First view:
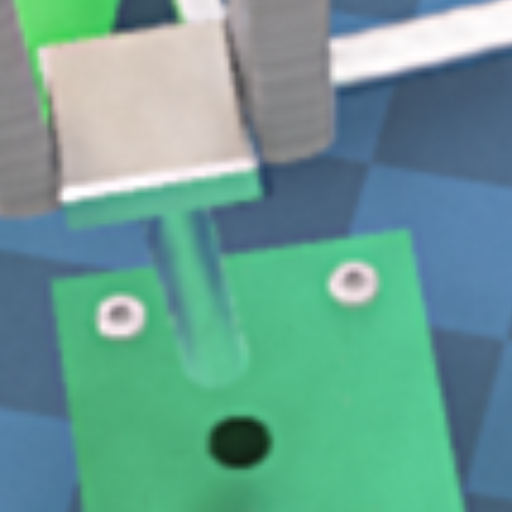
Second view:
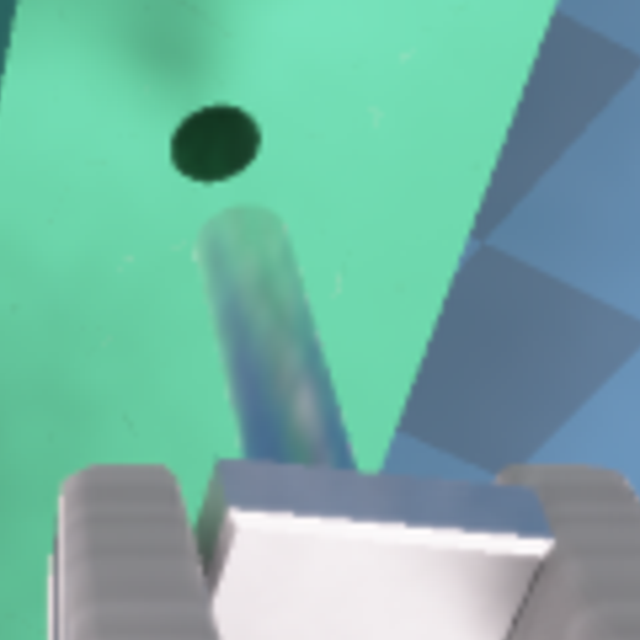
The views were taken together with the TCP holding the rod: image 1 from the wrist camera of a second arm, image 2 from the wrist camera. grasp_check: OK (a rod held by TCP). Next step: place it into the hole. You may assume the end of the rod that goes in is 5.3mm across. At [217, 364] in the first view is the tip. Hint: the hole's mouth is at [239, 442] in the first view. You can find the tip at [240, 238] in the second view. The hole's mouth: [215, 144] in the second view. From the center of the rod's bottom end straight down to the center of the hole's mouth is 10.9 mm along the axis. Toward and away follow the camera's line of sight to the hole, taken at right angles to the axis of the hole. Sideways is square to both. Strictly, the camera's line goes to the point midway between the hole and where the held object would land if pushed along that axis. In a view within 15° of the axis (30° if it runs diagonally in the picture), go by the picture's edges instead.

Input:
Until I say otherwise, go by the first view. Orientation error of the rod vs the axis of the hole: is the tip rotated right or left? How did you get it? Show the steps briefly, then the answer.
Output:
Tip at [217, 364]
30 mm back along its center line: [152, 131]
If it were straight, that would be at [167, 126]
The difference has a component of 16.0 px left
At about 13.47 px/mm, that's 16.0 / 13.47 = 1.2 mm
Its back end leans asin(1.2 / 30) = 2° that way, so its tip points right
Answer: Right
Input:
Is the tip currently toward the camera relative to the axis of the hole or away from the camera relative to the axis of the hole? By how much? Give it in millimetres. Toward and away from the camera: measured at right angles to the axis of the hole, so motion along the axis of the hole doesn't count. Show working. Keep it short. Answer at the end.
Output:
The first view: tip at [217, 364], hole at [239, 442]
The second view: tip at [240, 238], hole at [215, 144]
Let g be the gap along the axis, d the offset away from the first view's camera, and s the offset to the right in the first view
s ≈ -0.5 mm
In the first view it looks 6.5 mm out along the axis: 0.58 g + 0.82 d = 6.5
In the second view it looks 5.6 mm out along the axis: 0.55 g - 0.74 d + 0.38 s = 5.6
Solving: g = 10.9 mm, d = 0.2 mm
Answer: Away, 0.2 mm
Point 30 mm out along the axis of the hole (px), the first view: [194, 220]
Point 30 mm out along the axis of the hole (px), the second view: [320, 455]
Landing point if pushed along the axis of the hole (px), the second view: [207, 139]
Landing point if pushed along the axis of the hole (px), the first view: [232, 440]
